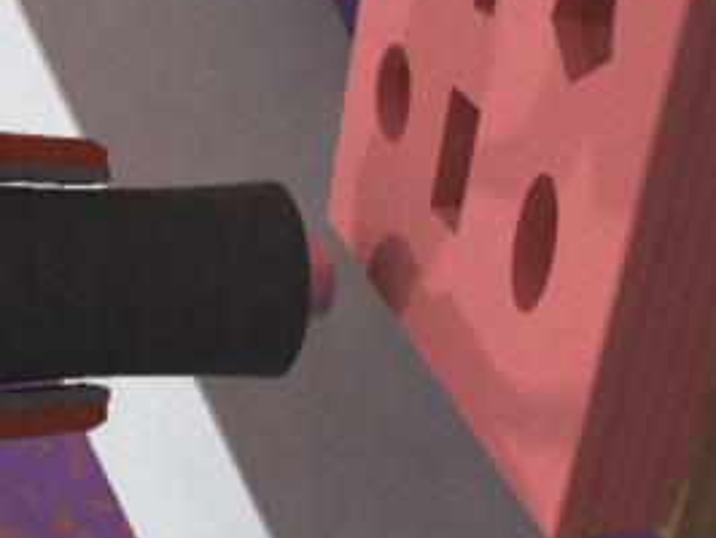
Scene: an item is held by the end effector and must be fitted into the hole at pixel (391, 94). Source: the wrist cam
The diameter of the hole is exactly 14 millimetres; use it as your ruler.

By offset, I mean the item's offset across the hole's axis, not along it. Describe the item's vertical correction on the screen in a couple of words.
Move it up
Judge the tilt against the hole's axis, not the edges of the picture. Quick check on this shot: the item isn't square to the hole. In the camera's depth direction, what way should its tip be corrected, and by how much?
Toward the camera, 6°
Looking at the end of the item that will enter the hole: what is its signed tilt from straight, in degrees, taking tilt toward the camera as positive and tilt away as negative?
-6°
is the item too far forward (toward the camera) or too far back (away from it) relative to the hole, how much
too far back, 7.4 mm
